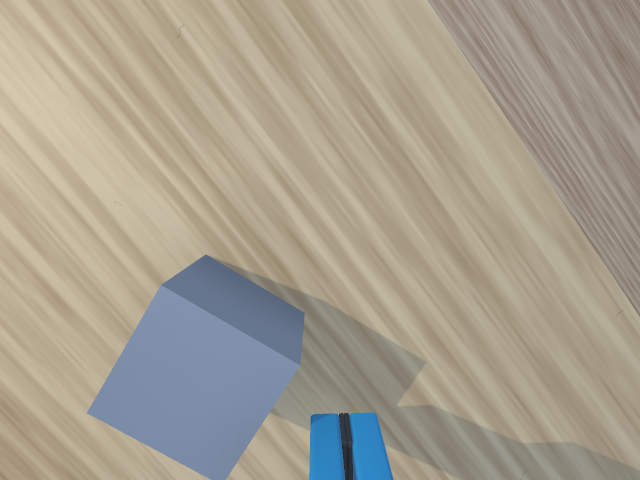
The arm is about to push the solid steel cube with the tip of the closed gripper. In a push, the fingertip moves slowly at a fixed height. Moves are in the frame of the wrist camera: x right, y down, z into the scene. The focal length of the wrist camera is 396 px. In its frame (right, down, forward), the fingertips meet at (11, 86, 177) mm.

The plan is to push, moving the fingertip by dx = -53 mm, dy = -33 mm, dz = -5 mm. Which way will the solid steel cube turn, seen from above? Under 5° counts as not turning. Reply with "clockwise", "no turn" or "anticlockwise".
no turn

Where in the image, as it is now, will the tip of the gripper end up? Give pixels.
(221, 364)

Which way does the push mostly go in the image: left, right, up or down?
left

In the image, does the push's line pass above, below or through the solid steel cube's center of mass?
Through it

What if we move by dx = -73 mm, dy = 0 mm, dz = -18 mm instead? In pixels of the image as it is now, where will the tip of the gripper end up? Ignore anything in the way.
(163, 454)

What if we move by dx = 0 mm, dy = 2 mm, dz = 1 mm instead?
(343, 435)

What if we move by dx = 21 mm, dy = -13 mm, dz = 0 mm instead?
(391, 404)

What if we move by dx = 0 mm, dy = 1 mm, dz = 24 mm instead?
(341, 411)

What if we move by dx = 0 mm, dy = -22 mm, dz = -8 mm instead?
(345, 389)
